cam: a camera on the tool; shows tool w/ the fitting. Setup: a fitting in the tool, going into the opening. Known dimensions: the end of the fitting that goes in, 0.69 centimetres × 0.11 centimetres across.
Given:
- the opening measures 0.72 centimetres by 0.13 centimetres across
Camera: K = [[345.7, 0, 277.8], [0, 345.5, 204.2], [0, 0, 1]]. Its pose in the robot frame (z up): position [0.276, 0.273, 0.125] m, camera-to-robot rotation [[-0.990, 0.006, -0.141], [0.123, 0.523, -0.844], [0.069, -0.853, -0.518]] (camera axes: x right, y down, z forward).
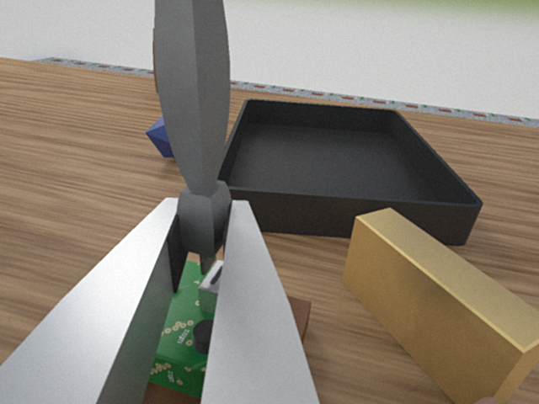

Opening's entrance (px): x=217, y=274
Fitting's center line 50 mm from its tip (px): x=194, y=54
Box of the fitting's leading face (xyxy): [201, 257, 216, 276]
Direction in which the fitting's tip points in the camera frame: [-0.06, 0.84, 0.55]
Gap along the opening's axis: 2.7 mm
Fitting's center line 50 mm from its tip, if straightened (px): x=198, y=53
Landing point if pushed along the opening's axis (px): x=209, y=274
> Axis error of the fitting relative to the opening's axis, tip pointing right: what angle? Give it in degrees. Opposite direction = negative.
1
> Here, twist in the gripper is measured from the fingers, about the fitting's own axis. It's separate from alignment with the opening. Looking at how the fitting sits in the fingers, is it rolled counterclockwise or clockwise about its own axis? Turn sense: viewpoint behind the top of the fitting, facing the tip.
Clockwise
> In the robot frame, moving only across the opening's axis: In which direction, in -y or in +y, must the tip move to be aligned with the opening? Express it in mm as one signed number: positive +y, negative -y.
0.1
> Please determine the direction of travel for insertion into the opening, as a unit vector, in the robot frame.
[0.00, 0.00, -1.00]
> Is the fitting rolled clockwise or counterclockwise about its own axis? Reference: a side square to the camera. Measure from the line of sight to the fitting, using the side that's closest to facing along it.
Clockwise
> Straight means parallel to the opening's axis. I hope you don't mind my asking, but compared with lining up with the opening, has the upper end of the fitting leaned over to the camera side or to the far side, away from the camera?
Camera side
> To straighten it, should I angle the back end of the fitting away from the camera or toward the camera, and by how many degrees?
Away from the camera, 2 degrees
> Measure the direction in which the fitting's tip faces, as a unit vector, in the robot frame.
[-0.01, -0.03, -1.00]
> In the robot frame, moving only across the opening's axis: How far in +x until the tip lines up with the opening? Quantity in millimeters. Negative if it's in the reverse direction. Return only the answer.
-2.2
